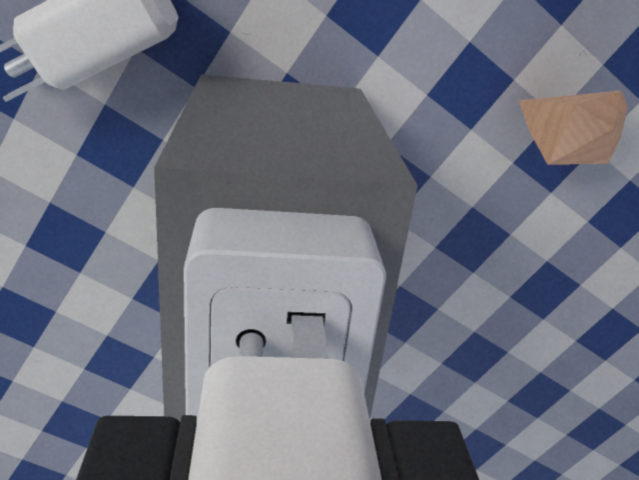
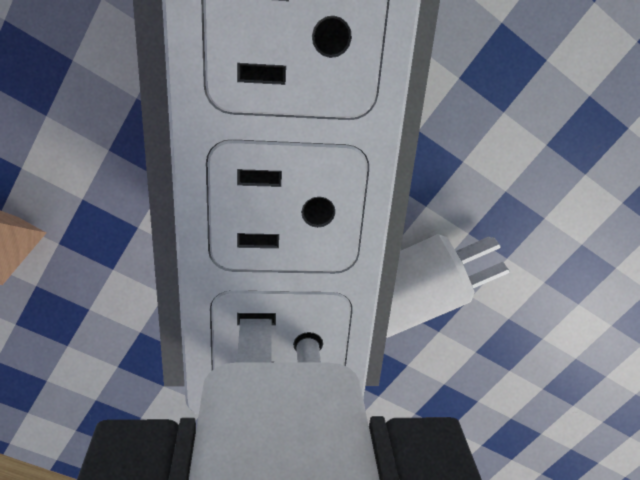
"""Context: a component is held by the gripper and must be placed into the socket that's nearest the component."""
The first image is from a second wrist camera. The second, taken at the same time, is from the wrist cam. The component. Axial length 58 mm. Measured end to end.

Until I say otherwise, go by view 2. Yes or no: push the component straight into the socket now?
Yes. It's lined up and straight, so guide it straight in.
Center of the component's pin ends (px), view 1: (279, 341)
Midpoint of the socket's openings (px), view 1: (279, 342)
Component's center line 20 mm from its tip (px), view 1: (281, 413)
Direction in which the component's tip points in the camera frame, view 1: [-0.08, -0.48, 0.88]
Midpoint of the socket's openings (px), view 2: (280, 344)
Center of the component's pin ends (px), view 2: (279, 345)
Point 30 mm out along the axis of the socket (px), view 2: (283, 461)
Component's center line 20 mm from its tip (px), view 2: (281, 417)
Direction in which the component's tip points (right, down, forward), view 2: [-0.08, -0.48, 0.88]
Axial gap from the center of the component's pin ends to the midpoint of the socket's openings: 0 mm
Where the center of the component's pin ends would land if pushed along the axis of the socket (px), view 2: (279, 345)
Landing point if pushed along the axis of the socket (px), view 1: (279, 340)
